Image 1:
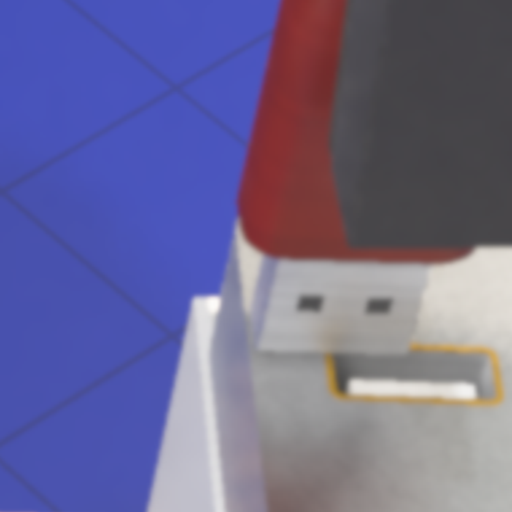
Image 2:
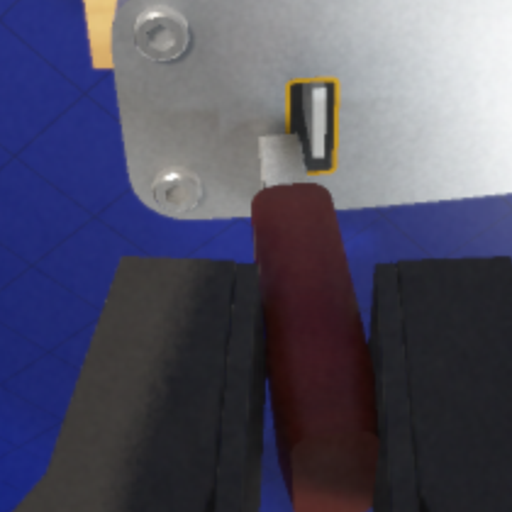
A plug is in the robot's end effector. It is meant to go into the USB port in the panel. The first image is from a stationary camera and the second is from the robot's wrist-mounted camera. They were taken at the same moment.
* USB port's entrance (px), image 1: (413, 373)
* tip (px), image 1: (328, 333)
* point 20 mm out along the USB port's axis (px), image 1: (463, 189)
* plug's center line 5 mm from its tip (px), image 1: (339, 288)
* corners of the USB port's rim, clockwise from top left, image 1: (330, 346), (490, 352), (497, 400), (336, 394)
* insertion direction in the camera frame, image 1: [-0.07, 0.63, 0.77]
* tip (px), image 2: (280, 174)
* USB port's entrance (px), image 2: (312, 128)
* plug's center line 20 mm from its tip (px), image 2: (302, 301)
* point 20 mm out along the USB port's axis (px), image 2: (339, 251)
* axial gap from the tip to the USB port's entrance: 0.2 mm
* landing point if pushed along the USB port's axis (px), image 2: (280, 174)
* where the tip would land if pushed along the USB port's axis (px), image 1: (328, 334)
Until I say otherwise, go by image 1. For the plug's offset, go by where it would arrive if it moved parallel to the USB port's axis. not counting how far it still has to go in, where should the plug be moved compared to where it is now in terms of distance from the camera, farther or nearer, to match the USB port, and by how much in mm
nearer, 1.8 mm
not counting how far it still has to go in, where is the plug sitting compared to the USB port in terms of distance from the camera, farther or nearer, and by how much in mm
farther, 1.8 mm
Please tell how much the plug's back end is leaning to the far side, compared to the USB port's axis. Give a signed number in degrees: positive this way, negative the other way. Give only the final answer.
-1
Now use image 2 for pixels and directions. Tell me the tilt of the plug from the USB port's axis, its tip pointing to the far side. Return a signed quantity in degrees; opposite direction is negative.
0
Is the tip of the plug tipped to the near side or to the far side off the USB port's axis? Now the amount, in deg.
0°
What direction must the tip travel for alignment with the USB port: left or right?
right
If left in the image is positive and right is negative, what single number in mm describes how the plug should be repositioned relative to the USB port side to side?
-4.5 mm
